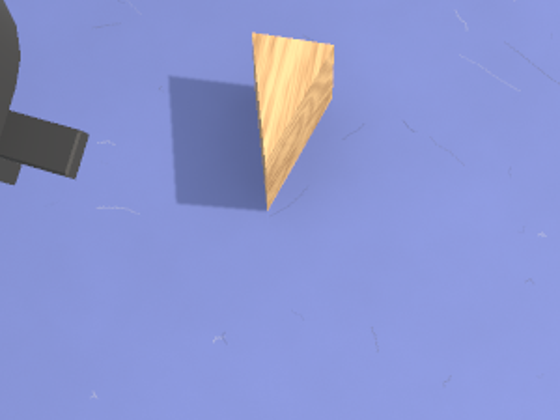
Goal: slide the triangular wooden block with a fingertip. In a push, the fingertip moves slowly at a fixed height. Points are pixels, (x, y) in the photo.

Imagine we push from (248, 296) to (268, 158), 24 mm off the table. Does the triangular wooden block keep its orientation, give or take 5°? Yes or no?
Yes
